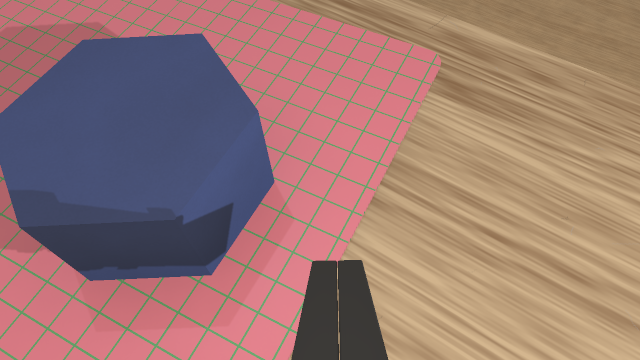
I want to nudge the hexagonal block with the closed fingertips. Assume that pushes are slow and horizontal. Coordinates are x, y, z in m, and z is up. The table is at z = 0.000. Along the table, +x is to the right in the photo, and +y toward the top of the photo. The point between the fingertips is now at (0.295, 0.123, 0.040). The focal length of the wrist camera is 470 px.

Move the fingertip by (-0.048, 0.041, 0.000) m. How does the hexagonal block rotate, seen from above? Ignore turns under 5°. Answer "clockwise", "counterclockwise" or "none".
none
